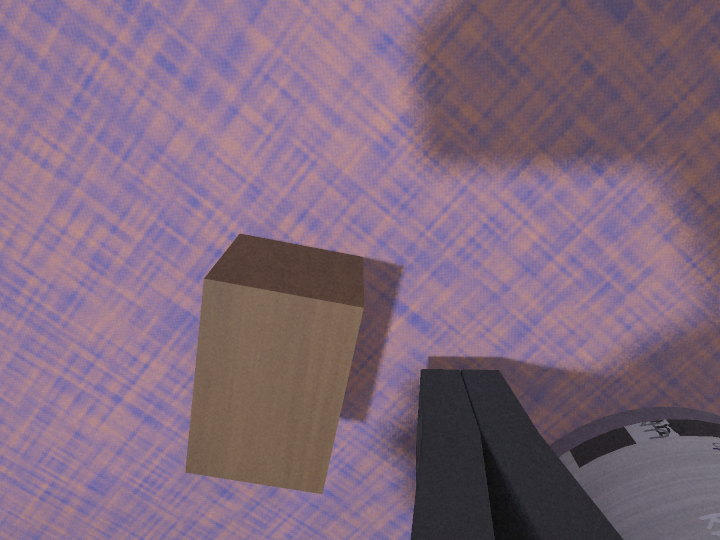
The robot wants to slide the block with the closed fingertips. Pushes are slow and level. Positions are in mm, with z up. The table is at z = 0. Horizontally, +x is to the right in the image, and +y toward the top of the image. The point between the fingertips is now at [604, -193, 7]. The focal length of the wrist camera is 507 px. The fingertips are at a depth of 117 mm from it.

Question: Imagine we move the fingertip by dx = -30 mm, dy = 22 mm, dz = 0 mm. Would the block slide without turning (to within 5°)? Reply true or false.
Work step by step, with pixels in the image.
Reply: The push goes from [456, 409] to [322, 324].
In the image, it goes mostly left.
The center of mass is at [279, 358]. Projected to the push's height, it's at [283, 343].
The push's line passes above the center of mass.
Pushing left, above the center of mass, turns it counterclockwise.
Answer: false
